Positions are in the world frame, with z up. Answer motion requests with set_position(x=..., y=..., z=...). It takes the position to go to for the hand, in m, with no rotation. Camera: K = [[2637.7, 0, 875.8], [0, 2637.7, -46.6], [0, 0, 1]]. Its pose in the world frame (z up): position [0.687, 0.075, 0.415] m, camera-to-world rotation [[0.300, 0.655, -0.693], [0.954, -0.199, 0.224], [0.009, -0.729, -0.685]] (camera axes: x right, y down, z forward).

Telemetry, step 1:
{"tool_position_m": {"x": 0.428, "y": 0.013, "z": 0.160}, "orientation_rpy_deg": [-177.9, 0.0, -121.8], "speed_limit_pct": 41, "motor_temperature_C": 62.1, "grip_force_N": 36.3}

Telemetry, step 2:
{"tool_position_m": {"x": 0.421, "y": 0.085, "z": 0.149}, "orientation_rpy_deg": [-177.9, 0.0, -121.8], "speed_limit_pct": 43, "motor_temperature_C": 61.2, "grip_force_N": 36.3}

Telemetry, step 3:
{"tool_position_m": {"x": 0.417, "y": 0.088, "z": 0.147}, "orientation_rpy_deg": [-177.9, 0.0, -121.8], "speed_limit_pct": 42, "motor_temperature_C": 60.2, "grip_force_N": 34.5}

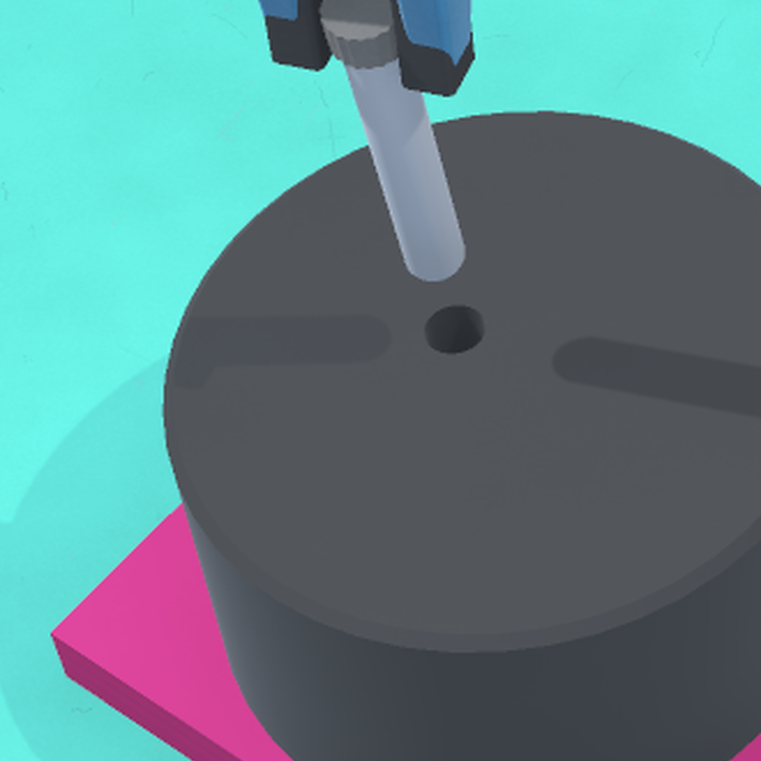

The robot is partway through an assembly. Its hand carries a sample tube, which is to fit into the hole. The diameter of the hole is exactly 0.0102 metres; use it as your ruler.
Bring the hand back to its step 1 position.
set_position(x=0.428, y=0.013, z=0.160)
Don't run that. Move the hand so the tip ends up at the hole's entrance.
set_position(x=0.413, y=0.089, z=0.123)
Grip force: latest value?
34.5 N
